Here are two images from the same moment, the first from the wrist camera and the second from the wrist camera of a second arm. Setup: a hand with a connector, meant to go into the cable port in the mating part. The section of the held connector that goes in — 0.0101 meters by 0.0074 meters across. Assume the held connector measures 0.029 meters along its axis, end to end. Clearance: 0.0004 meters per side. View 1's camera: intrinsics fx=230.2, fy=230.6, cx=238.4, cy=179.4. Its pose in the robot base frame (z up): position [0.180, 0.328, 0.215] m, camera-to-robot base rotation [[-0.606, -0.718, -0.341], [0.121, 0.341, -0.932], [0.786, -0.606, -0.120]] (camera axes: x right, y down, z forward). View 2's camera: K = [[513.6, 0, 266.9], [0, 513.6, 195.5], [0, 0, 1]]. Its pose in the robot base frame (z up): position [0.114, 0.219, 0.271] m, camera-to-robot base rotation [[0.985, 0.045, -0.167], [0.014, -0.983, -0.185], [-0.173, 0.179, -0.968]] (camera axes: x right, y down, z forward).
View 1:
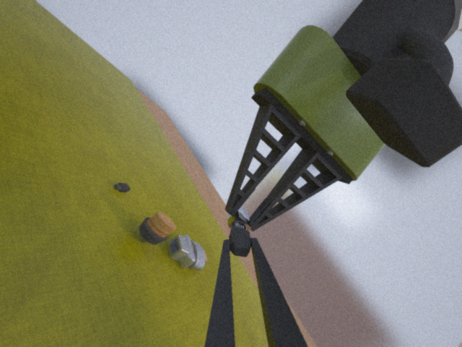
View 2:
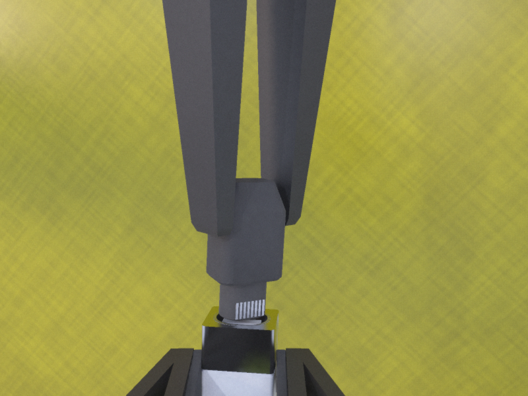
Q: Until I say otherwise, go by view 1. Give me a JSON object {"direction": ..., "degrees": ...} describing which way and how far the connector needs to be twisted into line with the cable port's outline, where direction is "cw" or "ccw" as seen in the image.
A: {"direction": "cw", "degrees": 34}

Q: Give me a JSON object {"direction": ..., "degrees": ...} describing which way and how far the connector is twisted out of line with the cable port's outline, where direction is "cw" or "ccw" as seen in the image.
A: {"direction": "ccw", "degrees": 34}

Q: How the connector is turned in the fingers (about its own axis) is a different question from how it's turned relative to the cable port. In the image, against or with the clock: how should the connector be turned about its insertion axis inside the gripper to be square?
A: against the clock

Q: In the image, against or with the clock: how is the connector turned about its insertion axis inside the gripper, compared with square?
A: with the clock

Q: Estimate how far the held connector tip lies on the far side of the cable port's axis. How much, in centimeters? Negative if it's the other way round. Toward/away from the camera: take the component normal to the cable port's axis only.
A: +0.11

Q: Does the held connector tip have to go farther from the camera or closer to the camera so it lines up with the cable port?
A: closer

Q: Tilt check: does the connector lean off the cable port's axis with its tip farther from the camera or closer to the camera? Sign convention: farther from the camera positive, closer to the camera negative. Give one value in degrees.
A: +2

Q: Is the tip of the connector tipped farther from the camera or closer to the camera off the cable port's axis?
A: farther

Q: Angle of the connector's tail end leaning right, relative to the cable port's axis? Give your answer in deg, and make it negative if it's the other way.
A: 0

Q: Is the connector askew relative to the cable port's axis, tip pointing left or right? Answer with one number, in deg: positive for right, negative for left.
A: 0

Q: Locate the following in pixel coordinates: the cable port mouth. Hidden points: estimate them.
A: (239,227)

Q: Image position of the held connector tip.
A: (238,228)

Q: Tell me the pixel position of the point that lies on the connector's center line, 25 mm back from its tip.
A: (240,248)

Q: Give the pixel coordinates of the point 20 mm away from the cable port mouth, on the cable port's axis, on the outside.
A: (241,243)

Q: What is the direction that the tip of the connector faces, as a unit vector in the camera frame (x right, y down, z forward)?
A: [-0.07, -0.34, 0.94]

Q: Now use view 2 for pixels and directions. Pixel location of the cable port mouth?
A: (241,317)

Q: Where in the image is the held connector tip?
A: (242,313)

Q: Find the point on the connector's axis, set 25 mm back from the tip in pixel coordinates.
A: (247,197)

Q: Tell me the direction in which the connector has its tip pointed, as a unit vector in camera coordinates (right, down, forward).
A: [-0.06, 0.99, 0.15]

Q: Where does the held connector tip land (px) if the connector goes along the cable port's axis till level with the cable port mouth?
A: (241,314)

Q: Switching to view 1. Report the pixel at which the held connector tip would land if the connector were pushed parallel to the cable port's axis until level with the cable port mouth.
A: (238,228)

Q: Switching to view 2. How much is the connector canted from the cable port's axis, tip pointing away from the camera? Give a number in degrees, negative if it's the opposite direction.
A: +2

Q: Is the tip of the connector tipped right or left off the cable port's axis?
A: left

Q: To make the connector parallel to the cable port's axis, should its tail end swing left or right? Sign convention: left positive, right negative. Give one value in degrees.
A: +2
